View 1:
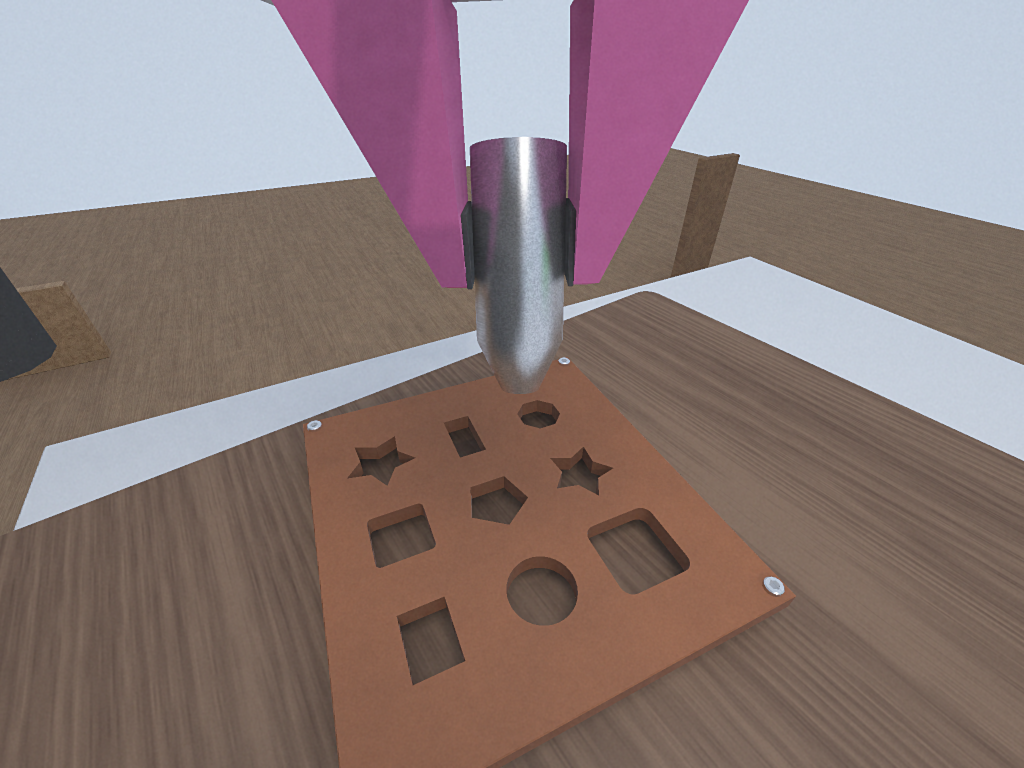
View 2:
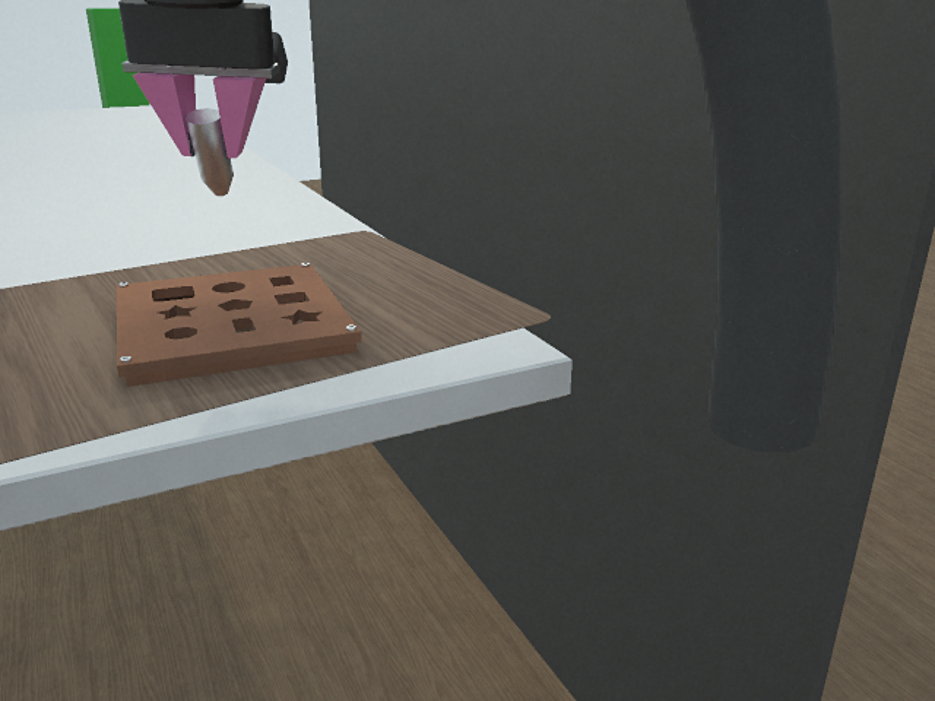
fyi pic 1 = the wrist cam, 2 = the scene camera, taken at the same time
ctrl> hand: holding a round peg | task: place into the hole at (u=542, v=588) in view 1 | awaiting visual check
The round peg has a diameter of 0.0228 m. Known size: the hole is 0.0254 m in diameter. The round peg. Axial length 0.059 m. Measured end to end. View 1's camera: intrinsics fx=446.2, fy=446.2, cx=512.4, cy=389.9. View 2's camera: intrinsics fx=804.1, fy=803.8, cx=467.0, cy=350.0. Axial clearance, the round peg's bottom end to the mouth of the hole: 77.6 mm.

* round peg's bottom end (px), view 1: (520, 388)
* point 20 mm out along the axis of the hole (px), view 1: (544, 557)
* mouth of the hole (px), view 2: (228, 287)
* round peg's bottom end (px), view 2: (221, 192)
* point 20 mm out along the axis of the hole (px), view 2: (225, 262)
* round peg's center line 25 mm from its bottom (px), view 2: (214, 161)
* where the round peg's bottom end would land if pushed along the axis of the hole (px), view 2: (233, 294)
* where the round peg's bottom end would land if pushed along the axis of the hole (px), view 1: (517, 547)
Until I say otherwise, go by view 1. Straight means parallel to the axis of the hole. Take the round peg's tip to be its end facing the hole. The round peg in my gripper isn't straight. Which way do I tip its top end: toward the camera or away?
Toward the camera.
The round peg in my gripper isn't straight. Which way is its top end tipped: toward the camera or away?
Away from the camera.
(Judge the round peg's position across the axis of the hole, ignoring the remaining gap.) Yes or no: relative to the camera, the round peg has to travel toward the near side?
Yes
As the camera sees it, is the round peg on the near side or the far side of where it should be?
the far side
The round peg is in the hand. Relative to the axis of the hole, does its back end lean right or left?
left
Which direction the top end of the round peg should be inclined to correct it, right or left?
It should be inclined to the right.
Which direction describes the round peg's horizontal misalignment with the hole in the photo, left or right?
Left
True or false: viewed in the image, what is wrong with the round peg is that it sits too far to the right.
False
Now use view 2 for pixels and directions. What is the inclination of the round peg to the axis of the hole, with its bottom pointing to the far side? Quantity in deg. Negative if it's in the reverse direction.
19
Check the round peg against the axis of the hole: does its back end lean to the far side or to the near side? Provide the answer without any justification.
near side
